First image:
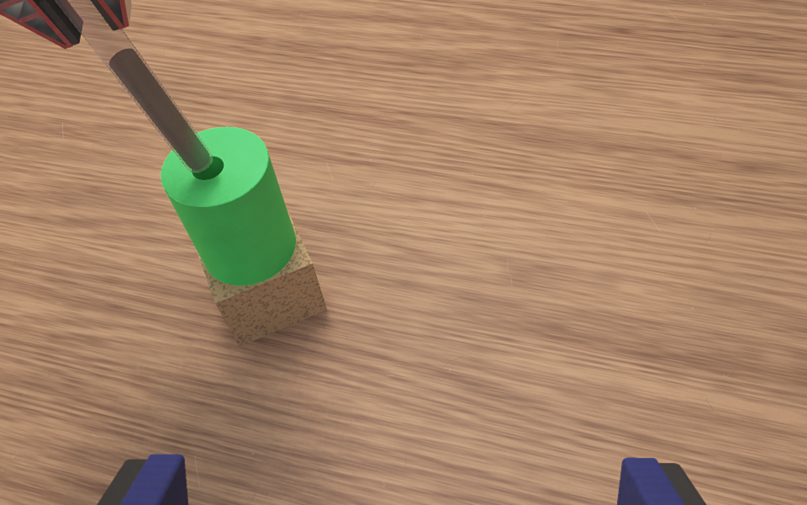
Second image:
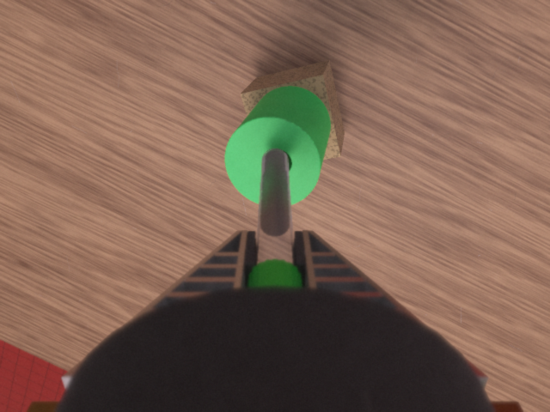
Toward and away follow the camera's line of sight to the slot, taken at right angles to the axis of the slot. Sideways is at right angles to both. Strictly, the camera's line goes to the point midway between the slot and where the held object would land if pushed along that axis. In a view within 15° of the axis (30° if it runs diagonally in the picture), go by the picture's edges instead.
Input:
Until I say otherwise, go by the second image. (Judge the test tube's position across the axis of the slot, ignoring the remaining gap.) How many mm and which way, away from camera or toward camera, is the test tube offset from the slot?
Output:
4.5 mm toward the camera.

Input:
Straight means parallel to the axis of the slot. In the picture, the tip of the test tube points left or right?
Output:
left

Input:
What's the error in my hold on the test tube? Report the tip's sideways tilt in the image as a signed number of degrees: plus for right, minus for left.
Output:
-10°

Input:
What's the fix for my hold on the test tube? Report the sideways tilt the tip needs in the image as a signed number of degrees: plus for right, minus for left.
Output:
10°
